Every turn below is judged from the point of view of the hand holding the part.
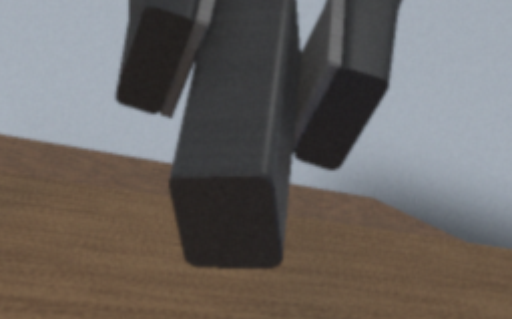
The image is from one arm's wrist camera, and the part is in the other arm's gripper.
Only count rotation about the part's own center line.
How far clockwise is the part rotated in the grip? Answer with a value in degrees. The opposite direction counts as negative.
25
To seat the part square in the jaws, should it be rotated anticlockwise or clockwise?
anticlockwise
